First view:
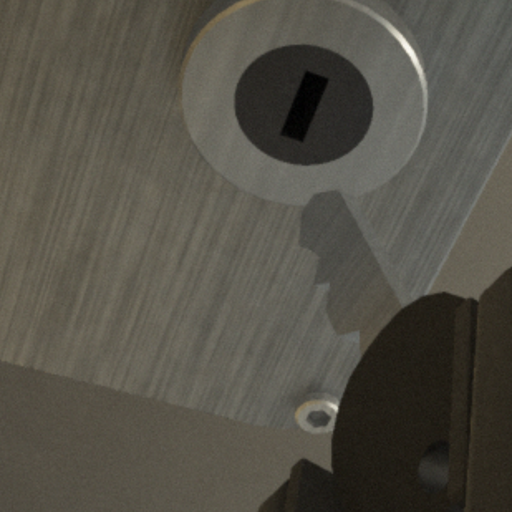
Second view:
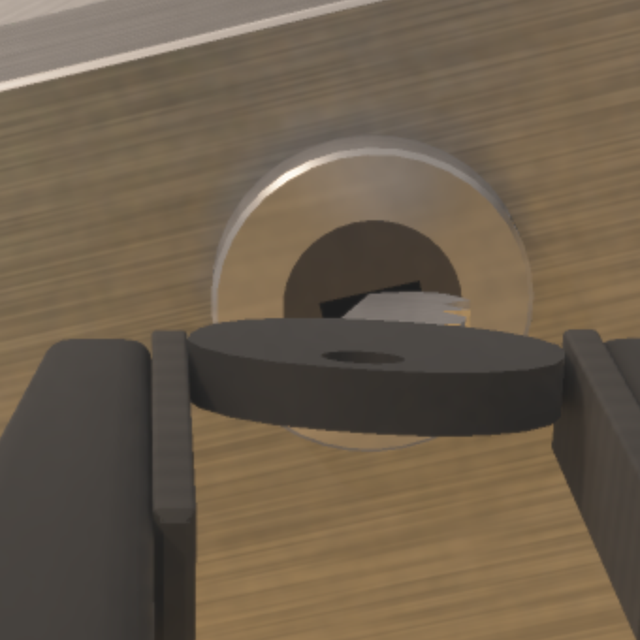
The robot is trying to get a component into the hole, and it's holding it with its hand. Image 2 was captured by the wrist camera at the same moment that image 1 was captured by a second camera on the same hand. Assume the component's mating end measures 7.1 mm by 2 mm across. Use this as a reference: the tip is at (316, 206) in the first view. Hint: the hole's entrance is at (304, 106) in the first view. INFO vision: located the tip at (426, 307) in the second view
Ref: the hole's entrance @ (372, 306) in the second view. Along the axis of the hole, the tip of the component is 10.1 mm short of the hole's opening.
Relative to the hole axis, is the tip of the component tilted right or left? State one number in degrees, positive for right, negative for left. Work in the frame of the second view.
7
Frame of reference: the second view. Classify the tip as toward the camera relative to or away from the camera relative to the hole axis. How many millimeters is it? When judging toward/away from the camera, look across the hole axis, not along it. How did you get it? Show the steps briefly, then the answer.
The second view: tip at (426, 307), hole at (372, 306)
The first view: tip at (316, 206), hole at (304, 106)
Let g be the gap along the axis, d the offset away from the second view's camera, and s the offset to the right in the second view
s ≈ 3.7 mm
In the second view it looks 0.7 mm out along the axis: 0.33 g + 0.94 d - 0.04 s = 0.7
In the first view it looks 8.9 mm out along the axis: 0.51 g - 0.26 d + 0.82 s = 8.9
Solving: g = 10.1 mm, d = -2.7 mm
=> 2.7 mm toward
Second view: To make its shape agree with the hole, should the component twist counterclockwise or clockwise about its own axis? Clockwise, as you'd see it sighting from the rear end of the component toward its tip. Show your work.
Across its tip, its midline runs from (411, 306) to (442, 307)
Matched to the hole, that would run from (411, 310) to (442, 304)
So it's rolled about 15° clockwise
=> counterclockwise
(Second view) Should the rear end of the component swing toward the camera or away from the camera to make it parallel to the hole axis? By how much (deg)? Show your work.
Tip at (426, 307)
30 mm back along its center line: (375, 370)
If it were straight, that would be at (477, 498)
The difference has a component of 137.5 px toward the camera
At about 17.94 px/mm, that's 137.5 / 17.94 = 7.7 mm
Its rear end leans asin(7.7 / 30) = 15° that way, so its tip points away from the camera
=> 15 degrees away
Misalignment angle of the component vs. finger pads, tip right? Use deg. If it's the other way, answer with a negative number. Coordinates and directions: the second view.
14
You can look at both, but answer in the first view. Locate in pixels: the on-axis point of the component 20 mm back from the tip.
(383, 337)
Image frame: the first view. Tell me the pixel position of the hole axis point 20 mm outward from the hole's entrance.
(299, 230)
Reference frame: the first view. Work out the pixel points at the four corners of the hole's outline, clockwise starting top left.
(305, 70), (329, 78), (302, 142), (279, 134)
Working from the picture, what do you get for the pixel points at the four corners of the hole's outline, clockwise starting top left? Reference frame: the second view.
(318, 302), (419, 280), (425, 310), (325, 332)
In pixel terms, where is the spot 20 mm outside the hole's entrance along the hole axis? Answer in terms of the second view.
(391, 411)
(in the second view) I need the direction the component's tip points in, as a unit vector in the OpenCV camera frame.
[0.19, -0.13, 0.97]
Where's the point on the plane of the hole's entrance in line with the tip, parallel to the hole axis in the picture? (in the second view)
(414, 260)
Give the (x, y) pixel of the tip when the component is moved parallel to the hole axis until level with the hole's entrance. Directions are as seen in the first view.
(317, 146)
